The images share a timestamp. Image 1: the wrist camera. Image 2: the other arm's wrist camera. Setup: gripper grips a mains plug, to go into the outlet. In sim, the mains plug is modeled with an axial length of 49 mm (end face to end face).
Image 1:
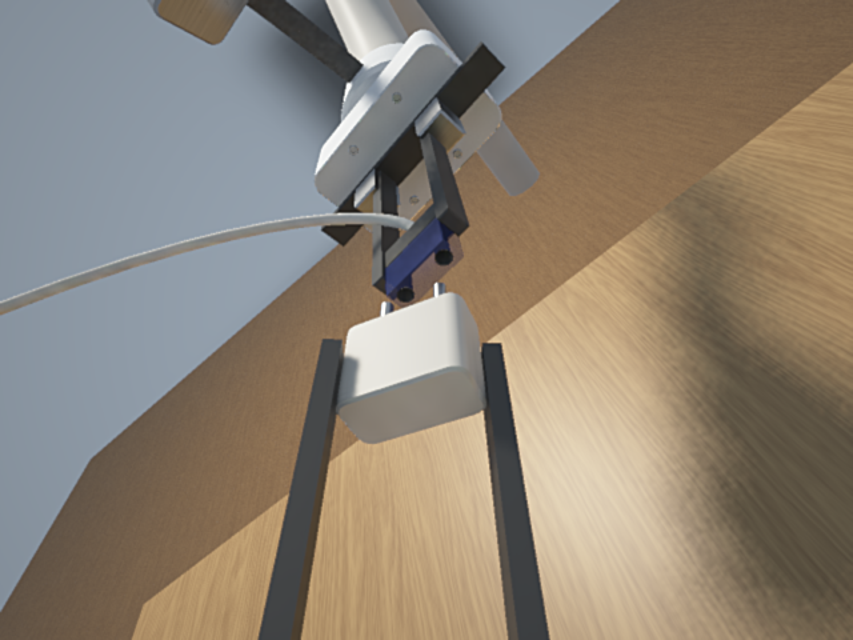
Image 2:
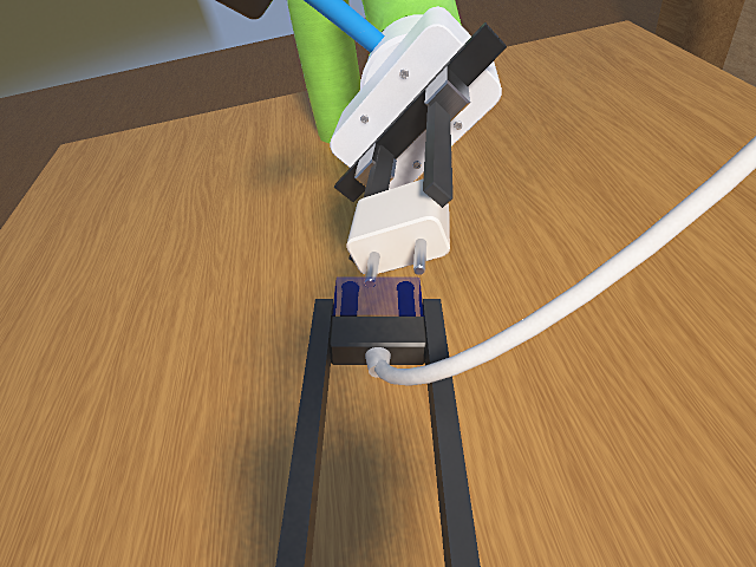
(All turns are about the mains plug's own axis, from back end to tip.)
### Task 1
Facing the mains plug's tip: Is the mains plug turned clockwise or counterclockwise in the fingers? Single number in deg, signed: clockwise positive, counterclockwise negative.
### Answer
26

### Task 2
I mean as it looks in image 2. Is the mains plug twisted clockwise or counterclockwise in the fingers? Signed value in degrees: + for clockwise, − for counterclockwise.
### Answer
26

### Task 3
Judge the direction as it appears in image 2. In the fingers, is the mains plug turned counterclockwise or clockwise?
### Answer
clockwise

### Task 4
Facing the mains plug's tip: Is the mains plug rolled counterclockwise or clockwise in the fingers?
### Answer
clockwise
